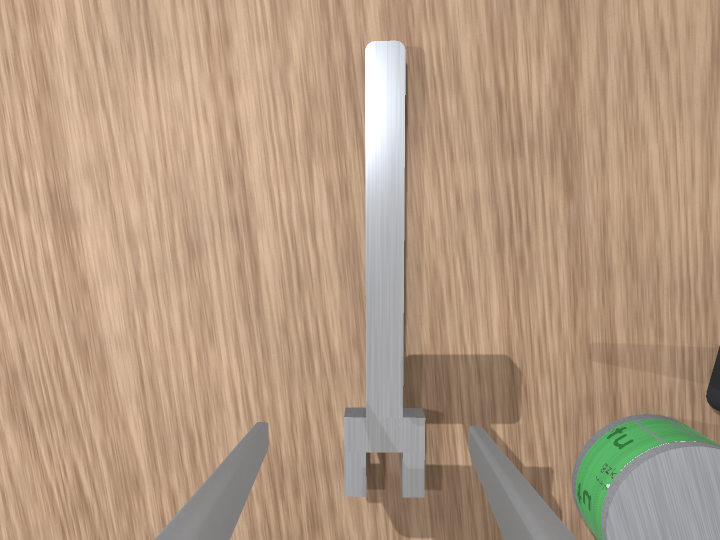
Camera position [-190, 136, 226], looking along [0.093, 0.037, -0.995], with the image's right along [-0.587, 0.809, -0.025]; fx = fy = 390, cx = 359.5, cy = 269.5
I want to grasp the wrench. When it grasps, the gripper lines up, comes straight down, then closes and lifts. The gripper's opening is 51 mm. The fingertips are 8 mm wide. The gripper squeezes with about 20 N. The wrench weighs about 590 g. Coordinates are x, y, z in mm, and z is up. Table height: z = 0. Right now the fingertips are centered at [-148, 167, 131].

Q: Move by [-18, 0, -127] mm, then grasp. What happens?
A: It's held firmly, and lifts cleanly.

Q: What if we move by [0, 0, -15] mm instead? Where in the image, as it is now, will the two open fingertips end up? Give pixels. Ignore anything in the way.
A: [282, 407] and [455, 410]

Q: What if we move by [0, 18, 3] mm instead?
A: [322, 481] and [528, 486]

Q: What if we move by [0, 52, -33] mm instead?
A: [415, 470] and [565, 473]
